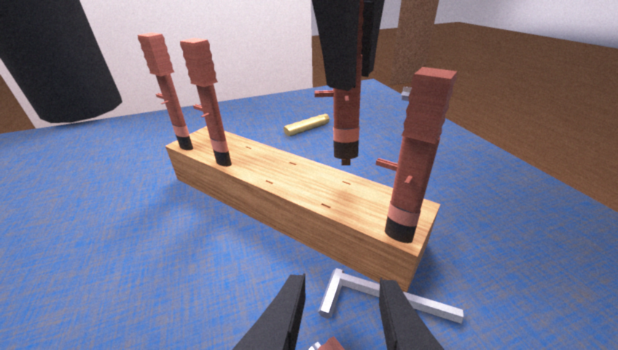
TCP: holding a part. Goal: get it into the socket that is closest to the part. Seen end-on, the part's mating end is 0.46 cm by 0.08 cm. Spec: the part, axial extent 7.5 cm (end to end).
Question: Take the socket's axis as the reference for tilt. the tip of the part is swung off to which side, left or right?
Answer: right

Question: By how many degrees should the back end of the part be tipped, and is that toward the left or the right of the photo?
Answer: 2°, toward the right.

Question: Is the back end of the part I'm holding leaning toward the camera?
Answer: Yes.

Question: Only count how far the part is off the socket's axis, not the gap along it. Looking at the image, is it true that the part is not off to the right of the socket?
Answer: Yes

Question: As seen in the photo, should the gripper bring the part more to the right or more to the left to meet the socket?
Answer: It should bring it more to the right.
